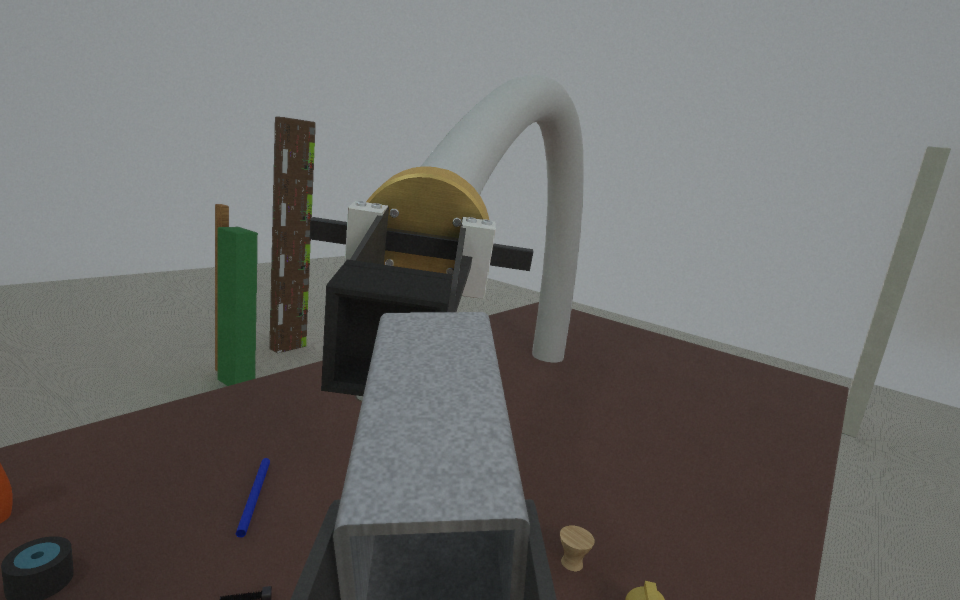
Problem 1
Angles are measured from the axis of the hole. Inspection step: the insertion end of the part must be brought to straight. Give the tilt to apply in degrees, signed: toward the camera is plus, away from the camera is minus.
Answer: -2°

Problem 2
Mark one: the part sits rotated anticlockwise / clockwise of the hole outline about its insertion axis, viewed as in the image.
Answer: anticlockwise

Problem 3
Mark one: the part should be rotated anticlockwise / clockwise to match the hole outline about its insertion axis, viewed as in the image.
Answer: clockwise

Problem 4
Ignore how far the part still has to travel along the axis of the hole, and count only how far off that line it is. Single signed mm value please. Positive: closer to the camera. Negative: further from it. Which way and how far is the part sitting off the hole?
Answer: 12.3

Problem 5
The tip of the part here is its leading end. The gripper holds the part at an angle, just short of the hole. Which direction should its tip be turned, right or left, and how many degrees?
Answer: Right, 5 degrees

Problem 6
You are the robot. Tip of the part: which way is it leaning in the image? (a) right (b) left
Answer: b

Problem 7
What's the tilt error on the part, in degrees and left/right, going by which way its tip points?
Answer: 5° left

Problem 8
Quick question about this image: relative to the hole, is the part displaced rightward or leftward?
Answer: It's displaced rightward.
